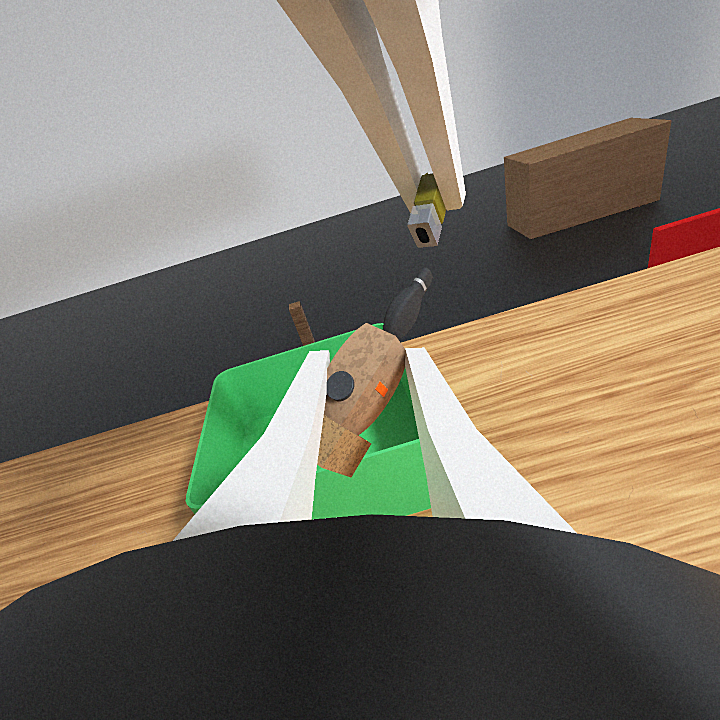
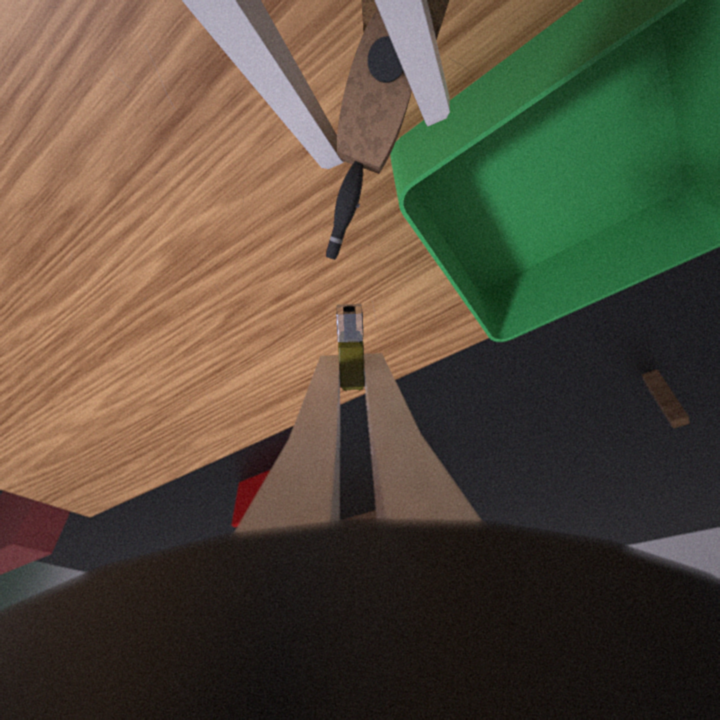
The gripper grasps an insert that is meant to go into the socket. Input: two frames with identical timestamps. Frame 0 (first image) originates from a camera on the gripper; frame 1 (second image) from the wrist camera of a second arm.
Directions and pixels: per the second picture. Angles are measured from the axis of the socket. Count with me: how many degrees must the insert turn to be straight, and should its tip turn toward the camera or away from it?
3 degrees, away from the camera.
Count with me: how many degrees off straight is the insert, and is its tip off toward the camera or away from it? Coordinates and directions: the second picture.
3 degrees, toward the camera.
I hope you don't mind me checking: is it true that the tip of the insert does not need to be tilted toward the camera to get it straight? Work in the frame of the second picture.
Yes
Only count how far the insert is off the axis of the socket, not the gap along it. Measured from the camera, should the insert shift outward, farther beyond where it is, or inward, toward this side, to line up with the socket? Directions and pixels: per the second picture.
Inward
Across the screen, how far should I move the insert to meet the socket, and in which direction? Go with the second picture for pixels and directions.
4 mm to the right
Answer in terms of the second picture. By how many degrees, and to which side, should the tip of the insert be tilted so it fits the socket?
20° to the right
